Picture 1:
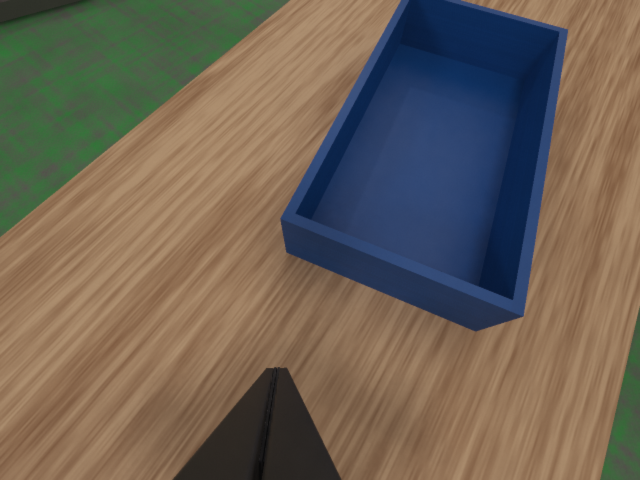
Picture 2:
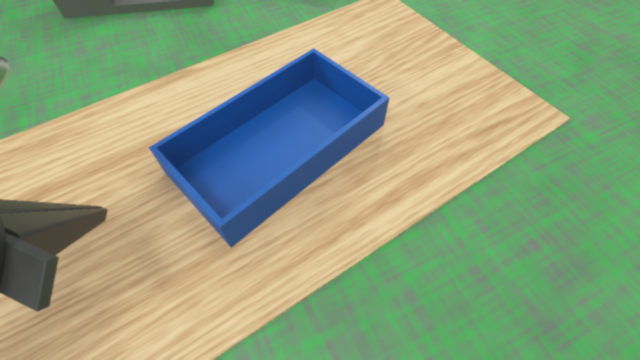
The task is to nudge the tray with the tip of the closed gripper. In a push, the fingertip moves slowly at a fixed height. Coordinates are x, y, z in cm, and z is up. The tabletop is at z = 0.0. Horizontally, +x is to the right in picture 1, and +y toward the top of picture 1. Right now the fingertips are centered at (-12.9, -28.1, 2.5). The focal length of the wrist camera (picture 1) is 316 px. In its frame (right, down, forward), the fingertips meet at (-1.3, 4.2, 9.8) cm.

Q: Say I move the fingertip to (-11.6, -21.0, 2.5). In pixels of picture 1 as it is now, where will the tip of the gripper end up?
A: (319, 186)

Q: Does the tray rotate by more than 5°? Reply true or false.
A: true

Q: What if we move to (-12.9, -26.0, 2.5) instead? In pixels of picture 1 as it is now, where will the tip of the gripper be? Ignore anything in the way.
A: (280, 310)

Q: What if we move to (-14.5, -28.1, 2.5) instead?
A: (223, 376)
